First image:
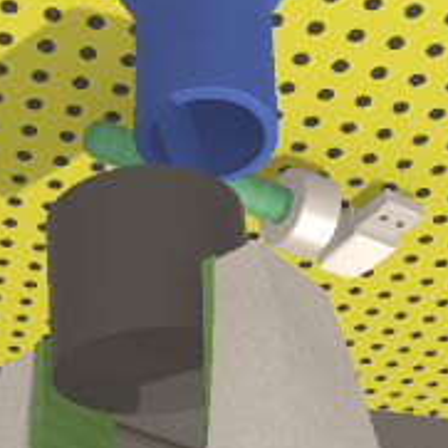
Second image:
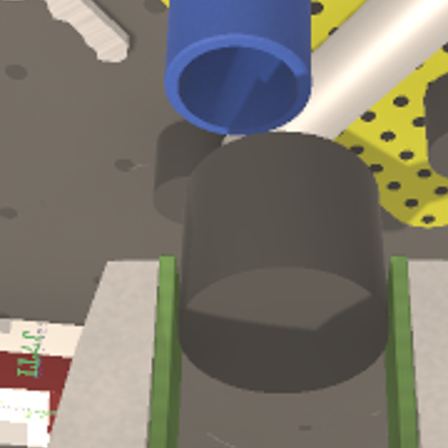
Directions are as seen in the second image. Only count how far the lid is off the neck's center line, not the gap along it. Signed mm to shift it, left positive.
4.7 mm
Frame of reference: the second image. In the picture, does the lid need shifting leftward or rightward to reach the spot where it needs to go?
It needs shifting leftward.
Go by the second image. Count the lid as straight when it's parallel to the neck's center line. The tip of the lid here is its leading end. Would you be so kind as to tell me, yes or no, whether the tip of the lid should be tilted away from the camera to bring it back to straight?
No
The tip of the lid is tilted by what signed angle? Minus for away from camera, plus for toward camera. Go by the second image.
-7°
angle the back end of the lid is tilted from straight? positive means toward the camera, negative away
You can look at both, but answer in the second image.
+7°
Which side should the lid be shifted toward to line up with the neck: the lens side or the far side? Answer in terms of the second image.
the lens side
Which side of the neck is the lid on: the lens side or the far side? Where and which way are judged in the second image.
the far side
